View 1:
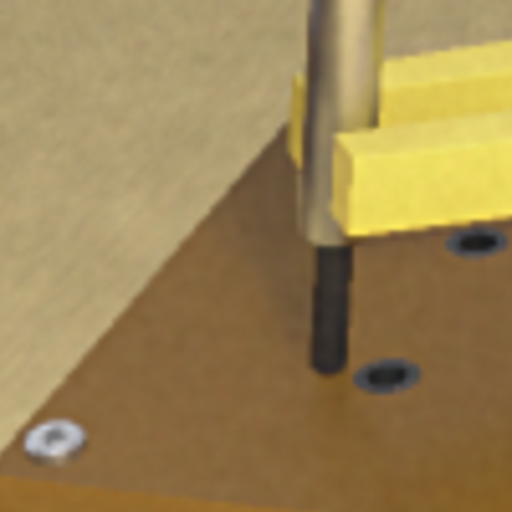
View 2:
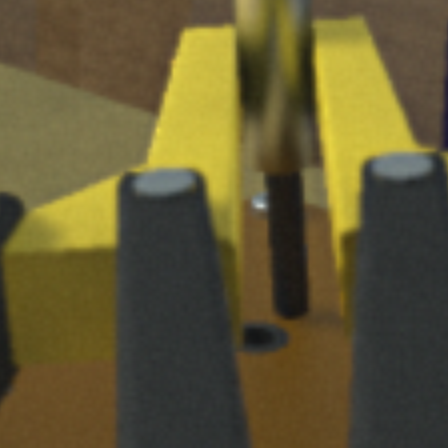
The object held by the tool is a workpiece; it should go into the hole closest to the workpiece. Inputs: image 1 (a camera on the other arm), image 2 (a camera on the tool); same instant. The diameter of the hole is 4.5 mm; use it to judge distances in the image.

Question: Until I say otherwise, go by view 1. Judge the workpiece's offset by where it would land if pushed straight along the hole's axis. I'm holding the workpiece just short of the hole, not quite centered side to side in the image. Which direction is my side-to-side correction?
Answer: Rightward.

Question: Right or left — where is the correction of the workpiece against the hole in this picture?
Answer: Right

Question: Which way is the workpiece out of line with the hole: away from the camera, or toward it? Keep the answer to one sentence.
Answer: It is out of line away from the camera.

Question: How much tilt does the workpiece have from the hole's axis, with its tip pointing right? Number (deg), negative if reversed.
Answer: -7

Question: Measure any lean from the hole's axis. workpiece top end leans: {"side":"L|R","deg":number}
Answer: {"side":"R","deg":7}

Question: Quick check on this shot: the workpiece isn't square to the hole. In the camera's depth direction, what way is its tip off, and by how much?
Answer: Away from the camera, 3°

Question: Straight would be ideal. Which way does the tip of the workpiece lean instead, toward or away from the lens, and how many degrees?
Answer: Away from the lens, 3°
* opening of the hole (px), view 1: (387, 376)
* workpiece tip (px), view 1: (328, 369)
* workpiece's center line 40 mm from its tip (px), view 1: (345, 43)
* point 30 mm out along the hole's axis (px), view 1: (367, 128)
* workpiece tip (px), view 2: (292, 313)
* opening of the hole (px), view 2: (254, 337)
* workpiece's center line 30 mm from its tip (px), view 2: (275, 48)
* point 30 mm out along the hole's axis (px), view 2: (264, 55)
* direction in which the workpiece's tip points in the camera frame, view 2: [0.05, 0.96, 0.28]
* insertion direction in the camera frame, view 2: [-0.04, 0.98, 0.19]
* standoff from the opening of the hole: 0 mm
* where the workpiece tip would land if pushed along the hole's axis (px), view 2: (292, 316)
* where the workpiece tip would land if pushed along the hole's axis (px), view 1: (328, 371)

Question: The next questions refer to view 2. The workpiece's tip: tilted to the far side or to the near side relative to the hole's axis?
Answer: far side

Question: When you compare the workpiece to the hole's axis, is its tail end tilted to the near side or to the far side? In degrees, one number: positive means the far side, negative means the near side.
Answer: -6
